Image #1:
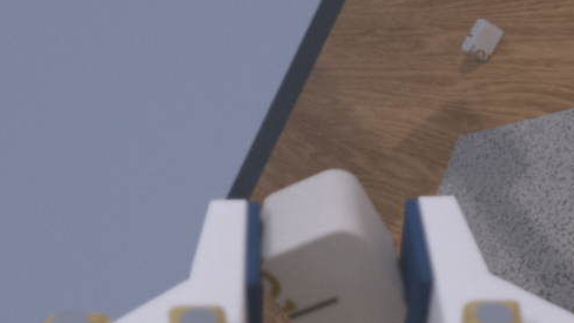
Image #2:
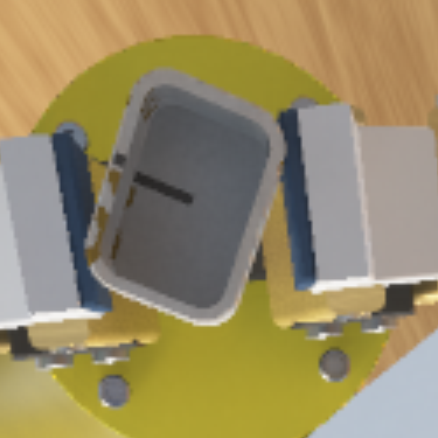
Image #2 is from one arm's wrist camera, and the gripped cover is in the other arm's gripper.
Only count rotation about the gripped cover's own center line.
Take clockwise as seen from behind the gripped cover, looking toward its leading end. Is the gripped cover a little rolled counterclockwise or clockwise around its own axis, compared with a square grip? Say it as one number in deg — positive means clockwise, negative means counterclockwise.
-27
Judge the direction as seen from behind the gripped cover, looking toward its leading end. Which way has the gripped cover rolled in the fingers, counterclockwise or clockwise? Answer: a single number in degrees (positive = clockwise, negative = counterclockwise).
-27
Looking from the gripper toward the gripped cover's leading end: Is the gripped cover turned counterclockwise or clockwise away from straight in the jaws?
counterclockwise
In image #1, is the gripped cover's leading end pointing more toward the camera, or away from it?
away
